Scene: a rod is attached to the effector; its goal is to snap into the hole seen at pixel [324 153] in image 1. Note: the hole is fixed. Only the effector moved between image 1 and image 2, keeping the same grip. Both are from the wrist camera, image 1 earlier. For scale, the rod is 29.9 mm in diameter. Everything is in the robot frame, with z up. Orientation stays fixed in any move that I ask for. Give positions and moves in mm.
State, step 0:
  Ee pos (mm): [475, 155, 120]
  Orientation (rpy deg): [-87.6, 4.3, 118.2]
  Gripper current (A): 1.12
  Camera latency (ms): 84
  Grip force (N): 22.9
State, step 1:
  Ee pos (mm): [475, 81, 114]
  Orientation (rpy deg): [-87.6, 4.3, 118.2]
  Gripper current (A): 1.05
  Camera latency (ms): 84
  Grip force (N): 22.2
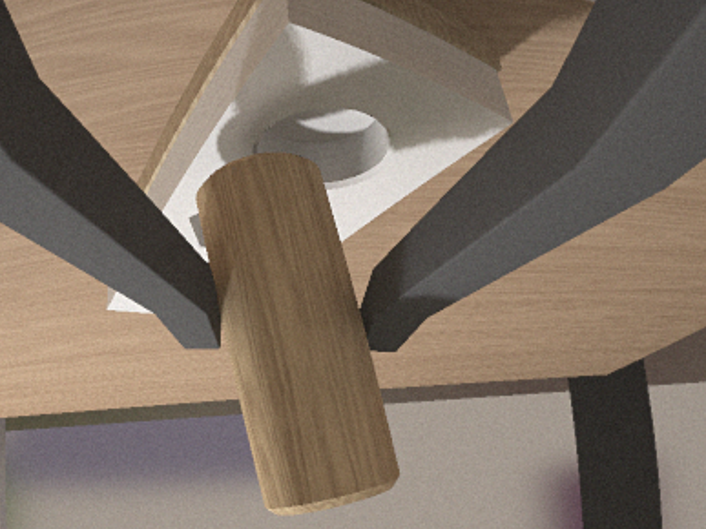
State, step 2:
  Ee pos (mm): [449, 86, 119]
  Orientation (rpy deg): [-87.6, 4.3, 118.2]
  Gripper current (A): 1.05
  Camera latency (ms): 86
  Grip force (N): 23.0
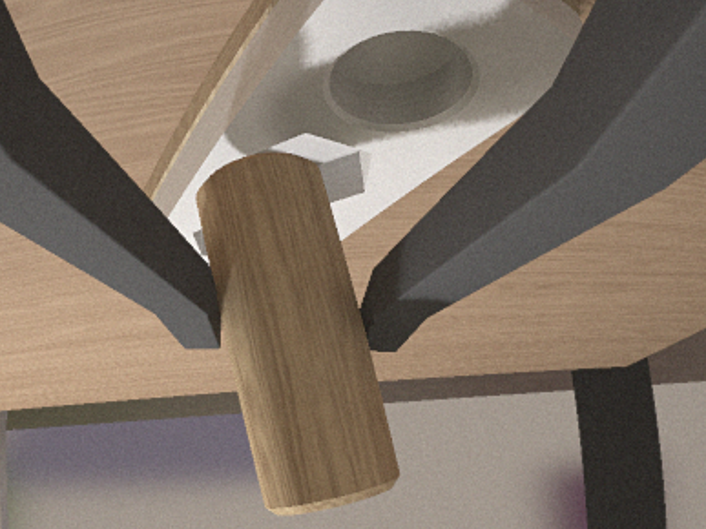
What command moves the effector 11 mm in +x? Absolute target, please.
[460, 86, 119]
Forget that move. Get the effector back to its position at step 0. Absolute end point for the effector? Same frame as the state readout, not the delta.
[475, 155, 120]
